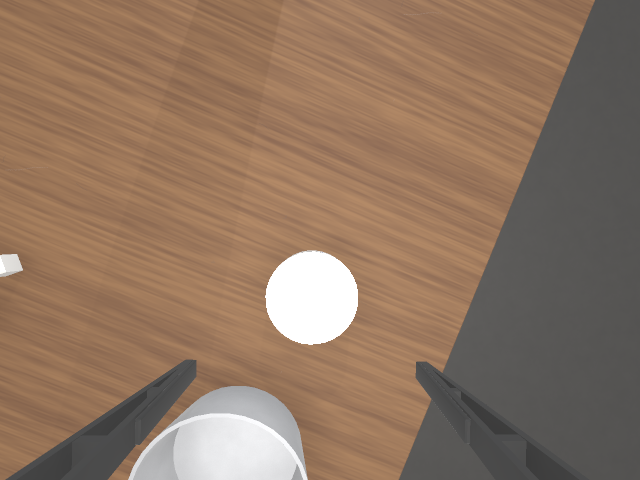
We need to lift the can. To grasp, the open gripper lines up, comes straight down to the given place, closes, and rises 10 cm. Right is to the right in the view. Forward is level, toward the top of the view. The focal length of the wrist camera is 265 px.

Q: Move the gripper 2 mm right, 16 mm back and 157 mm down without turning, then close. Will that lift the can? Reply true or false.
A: true

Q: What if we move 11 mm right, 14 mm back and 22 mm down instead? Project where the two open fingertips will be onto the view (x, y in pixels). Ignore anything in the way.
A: [237, 373] and [418, 374]

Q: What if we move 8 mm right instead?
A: [217, 367] and [434, 369]

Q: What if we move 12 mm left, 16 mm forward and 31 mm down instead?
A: [198, 309] and [370, 312]

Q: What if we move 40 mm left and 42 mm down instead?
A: [155, 333] and [317, 335]
